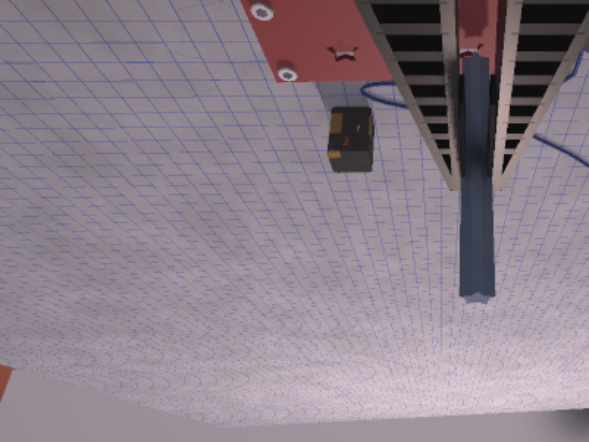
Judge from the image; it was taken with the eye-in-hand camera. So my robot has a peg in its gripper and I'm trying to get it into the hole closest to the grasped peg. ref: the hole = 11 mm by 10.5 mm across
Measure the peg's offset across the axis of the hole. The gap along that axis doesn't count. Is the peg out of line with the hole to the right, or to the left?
right
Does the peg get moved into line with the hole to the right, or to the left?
left
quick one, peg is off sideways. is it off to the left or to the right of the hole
to the right
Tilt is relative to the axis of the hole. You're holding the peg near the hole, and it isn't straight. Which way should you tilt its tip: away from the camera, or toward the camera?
toward
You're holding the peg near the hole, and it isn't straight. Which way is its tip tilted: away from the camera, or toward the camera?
away
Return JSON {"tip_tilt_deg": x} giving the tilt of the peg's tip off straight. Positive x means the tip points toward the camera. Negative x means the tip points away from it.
{"tip_tilt_deg": -2}
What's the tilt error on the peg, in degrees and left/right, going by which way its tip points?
3° right
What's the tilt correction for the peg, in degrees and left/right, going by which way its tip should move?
3° left
